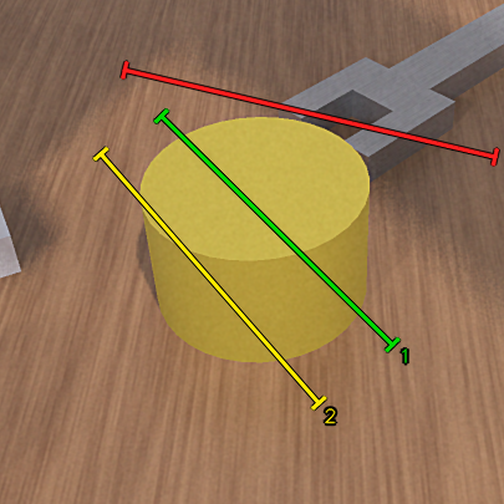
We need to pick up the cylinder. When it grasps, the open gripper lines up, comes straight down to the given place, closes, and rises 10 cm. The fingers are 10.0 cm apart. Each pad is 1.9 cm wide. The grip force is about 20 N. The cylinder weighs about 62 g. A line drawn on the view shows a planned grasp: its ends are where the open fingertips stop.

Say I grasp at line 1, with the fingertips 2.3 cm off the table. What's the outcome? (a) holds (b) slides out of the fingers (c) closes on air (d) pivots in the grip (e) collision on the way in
a
